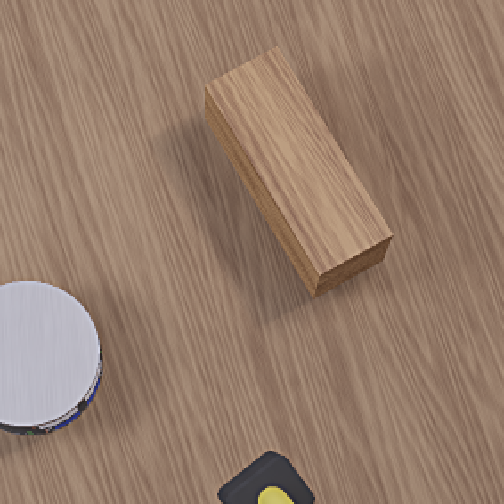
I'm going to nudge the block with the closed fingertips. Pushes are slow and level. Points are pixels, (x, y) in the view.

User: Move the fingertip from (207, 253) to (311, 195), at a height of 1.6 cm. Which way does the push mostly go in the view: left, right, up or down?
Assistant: right

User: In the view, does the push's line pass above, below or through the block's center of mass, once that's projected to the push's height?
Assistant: Below it

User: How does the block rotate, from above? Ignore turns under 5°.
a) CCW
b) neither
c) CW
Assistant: a
